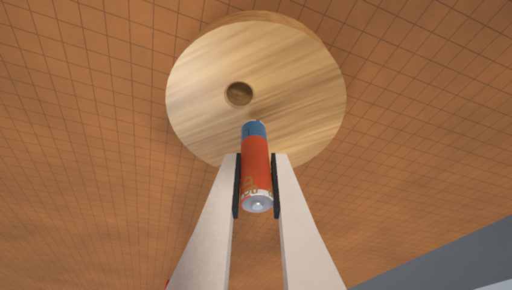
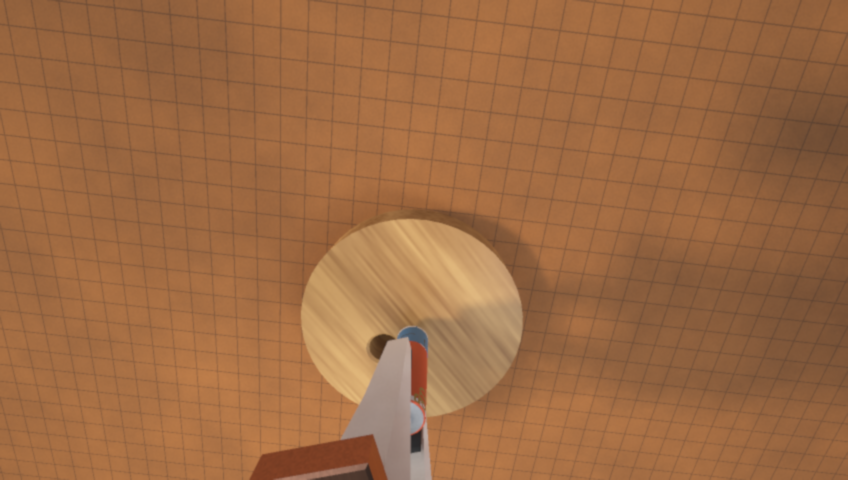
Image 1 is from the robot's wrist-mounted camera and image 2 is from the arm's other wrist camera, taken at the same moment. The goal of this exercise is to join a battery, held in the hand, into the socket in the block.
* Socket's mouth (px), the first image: (239, 95)
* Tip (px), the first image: (253, 129)
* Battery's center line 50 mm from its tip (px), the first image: (257, 204)
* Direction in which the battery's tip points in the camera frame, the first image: [-0.04, -0.68, 0.73]
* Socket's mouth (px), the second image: (384, 349)
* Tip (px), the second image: (412, 339)
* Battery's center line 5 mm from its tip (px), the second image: (412, 345)
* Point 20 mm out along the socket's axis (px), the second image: (378, 375)
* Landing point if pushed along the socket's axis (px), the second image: (413, 329)
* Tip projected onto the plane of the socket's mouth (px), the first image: (253, 120)
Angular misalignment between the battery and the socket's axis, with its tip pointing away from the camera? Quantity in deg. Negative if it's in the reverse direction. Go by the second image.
2
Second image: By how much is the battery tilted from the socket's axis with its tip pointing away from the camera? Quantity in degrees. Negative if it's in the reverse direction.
2
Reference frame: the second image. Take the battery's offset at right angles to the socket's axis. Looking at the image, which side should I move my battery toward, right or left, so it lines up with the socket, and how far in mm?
Left, 12.6 mm
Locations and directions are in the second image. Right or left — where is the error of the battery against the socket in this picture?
Right
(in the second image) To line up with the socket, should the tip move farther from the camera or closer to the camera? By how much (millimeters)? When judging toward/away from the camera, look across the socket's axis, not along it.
Farther, 13.4 mm
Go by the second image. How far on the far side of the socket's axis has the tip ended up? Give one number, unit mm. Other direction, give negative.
-13.4
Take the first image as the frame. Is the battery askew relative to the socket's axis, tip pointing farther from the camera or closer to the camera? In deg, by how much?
0°
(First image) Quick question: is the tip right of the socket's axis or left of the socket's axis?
Right
